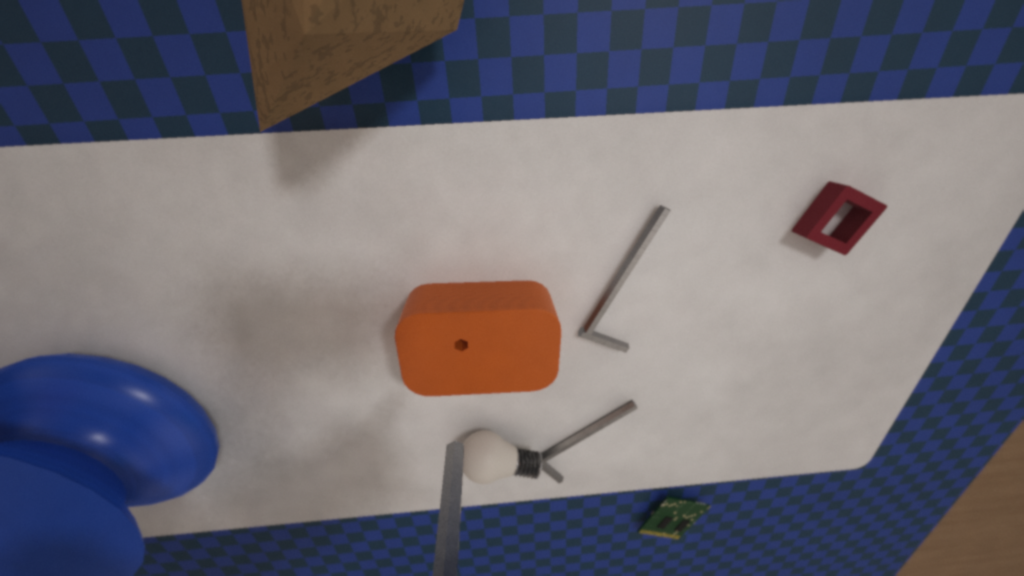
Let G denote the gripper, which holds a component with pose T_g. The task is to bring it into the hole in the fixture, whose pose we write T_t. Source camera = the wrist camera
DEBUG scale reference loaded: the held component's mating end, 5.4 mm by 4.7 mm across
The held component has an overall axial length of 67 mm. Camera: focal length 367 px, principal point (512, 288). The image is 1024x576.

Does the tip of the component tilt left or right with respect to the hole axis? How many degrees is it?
0°
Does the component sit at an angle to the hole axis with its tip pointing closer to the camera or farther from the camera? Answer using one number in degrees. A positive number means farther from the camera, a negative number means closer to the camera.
0
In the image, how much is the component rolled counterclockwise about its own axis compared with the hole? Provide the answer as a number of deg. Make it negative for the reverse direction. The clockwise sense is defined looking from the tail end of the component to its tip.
0
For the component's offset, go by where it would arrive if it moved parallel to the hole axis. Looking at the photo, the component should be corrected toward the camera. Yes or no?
Yes
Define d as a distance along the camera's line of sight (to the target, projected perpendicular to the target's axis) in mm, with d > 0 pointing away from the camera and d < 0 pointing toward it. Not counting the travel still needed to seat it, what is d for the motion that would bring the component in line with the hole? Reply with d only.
-2
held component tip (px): (455, 446)
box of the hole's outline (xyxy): [454, 339, 468, 351]
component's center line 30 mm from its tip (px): (445, 568)
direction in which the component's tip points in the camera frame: [-0.07, -0.46, 0.88]
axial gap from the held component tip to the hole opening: 45 mm
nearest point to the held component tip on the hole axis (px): (452, 442)
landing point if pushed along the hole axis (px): (463, 349)
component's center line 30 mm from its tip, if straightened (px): (445, 568)
